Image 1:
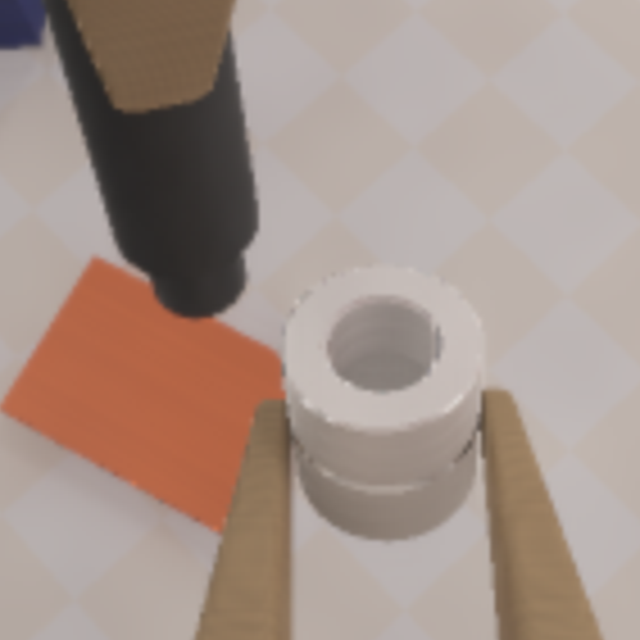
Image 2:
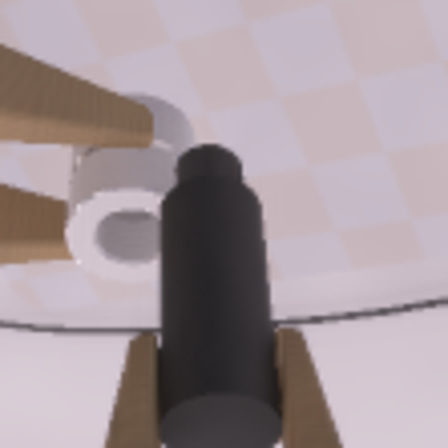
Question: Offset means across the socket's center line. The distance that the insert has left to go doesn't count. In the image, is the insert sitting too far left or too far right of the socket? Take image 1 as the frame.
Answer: Left

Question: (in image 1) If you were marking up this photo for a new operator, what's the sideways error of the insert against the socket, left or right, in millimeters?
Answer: Left, 17 mm

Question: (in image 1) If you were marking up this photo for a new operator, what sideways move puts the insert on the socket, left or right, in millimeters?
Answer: Right, 17 mm

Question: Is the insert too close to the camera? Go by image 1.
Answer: No.

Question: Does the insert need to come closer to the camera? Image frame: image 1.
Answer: Yes.

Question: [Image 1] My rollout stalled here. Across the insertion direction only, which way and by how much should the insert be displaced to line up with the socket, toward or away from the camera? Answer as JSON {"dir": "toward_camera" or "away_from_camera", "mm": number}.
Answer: {"dir": "toward_camera", "mm": 9}
